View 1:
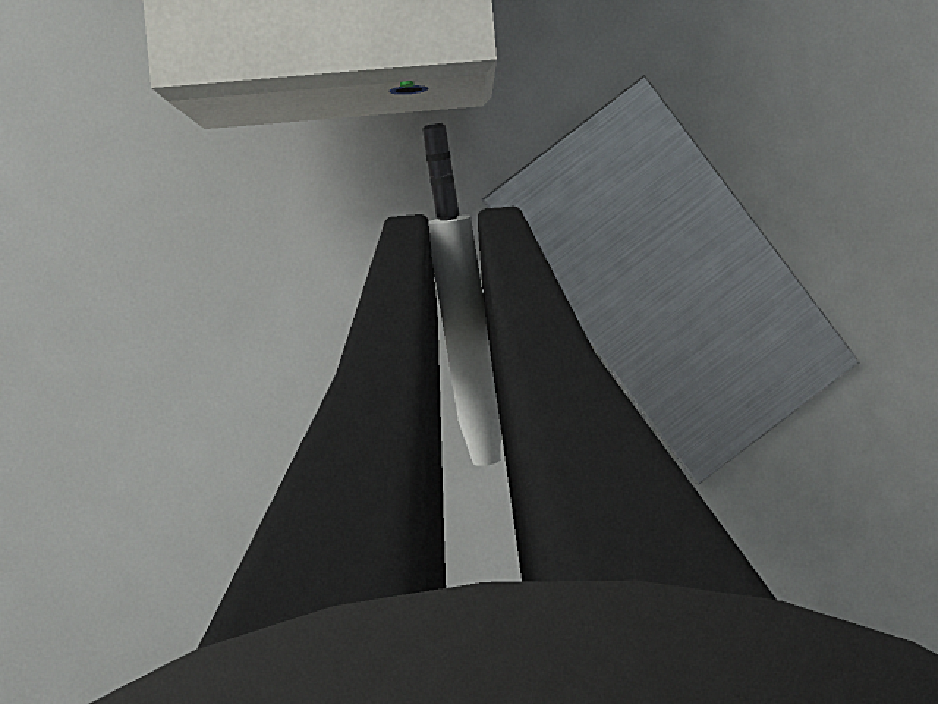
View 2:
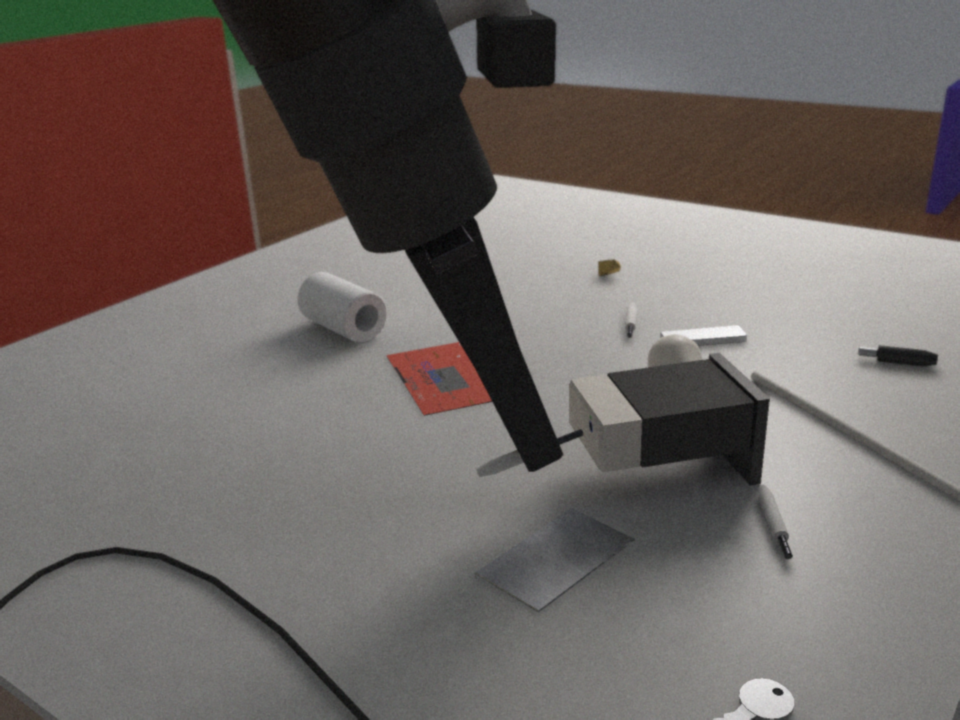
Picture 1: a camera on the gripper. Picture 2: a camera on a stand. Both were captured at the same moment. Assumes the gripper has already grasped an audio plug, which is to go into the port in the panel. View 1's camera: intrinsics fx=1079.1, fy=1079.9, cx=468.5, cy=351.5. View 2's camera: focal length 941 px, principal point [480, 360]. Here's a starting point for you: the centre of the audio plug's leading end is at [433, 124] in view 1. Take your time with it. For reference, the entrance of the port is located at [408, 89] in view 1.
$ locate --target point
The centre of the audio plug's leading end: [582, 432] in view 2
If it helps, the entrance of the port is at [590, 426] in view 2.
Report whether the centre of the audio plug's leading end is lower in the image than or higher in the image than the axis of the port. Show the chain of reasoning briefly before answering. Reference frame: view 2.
Tip at [582, 432], port at [590, 426]
Gap along the axis ≈ 5.1 mm
Pushed straight in, it lands at [593, 430]
Its miss has a component of 4.3 px down in the image
Scale that way ≈ 2.16 px/mm
Offset = 4.3 / 2.16 = 2.0 mm
Answer: lower

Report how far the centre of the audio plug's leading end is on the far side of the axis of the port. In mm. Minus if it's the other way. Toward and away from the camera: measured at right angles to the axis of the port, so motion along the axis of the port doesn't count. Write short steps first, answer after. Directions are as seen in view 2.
View 2: tip at [582, 432], port at [590, 426]
View 1: tip at [433, 124], port at [408, 89]
Let g be the gap along the axis, d the offset away from view 2's camera, and s the offset downward in view 2
s ≈ 2.0 mm
In view 2 it looks 4.2 mm out along the axis: 0.96 g + 0.28 d = 4.2
In view 1 it looks 3.1 mm across the axis (right is positive): -0.84 d + 0.55 s = 3.1
Solving: g = 5.1 mm, d = -2.4 mm
Answer: -2.4

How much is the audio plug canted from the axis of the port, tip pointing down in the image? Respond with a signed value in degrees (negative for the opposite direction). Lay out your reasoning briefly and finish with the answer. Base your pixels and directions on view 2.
Tip at [582, 432]
50 mm back along its center line: [482, 471]
If it were straight, that would be at [476, 447]
The difference has a component of 23.8 px down in the image
At about 2.22 px/mm, that's 23.8 / 2.22 = 10.7 mm
Its tail end leans asin(10.7 / 50) = 12° that way, so its tip points up in the image
Answer: -12

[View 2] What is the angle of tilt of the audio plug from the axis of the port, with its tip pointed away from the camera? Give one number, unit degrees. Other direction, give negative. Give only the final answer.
-3
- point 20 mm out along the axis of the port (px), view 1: [420, 228]
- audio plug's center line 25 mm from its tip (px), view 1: [459, 291]
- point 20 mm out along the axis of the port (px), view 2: [549, 432]
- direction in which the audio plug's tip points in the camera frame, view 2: [0.93, -0.34, 0.15]
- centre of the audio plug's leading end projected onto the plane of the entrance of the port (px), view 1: [430, 88]
